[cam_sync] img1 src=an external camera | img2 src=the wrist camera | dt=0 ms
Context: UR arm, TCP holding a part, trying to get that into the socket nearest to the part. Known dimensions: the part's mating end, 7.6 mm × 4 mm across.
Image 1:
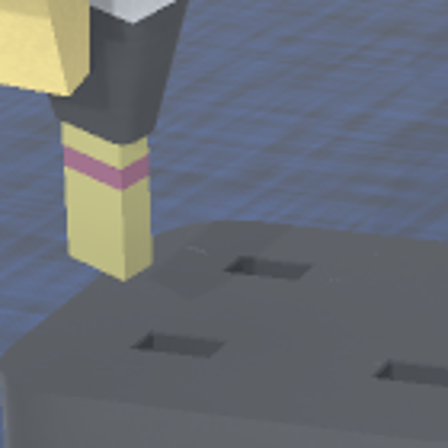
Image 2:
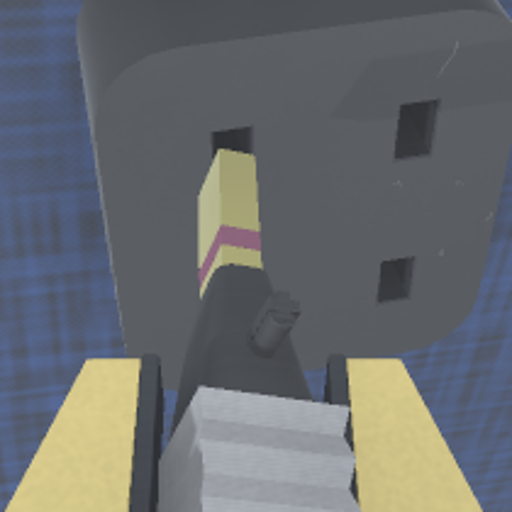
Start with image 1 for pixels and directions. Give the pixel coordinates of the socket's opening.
(180, 343)
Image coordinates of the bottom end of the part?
(110, 260)
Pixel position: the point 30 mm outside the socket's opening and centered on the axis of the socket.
(164, 63)
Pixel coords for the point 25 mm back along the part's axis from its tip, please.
(101, 44)
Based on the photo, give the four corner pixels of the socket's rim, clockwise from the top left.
(133, 347), (152, 331), (226, 340), (208, 356)
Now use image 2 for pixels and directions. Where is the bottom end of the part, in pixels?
(225, 174)
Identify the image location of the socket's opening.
(233, 158)
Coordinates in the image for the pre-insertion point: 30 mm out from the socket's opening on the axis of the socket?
(297, 350)
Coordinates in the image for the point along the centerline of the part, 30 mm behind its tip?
(235, 420)
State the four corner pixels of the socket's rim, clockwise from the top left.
(213, 133), (252, 127), (253, 182), (215, 187)
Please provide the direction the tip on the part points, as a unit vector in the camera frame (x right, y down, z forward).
[-0.04, -0.79, 0.62]
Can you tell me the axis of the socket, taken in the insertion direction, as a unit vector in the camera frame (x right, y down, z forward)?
[-0.21, -0.70, 0.68]
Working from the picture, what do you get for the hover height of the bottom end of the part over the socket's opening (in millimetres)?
9 mm
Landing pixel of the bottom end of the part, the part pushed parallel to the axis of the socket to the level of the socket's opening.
(209, 122)
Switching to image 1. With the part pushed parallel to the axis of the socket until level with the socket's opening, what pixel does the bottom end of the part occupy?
(115, 347)
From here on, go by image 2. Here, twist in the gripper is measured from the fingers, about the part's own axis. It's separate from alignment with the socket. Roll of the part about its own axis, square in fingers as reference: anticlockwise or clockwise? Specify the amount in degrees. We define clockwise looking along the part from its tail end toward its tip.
Clockwise, 18 degrees
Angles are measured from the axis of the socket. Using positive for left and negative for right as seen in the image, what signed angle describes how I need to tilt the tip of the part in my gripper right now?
11°
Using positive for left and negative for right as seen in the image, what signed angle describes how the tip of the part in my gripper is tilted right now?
-11°
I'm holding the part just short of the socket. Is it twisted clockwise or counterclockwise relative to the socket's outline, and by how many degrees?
Clockwise, 18 degrees.
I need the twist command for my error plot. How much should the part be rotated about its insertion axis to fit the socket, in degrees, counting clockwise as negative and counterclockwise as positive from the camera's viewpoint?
18°
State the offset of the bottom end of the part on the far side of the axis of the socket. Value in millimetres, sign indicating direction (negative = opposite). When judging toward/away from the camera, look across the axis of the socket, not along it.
-6
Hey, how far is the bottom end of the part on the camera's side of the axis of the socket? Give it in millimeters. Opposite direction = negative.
6
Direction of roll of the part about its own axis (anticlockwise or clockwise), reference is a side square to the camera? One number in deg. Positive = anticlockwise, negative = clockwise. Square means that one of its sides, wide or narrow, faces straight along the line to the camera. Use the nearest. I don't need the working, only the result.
-19
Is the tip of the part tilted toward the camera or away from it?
toward
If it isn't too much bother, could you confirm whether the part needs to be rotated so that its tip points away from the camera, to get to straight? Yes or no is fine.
Yes
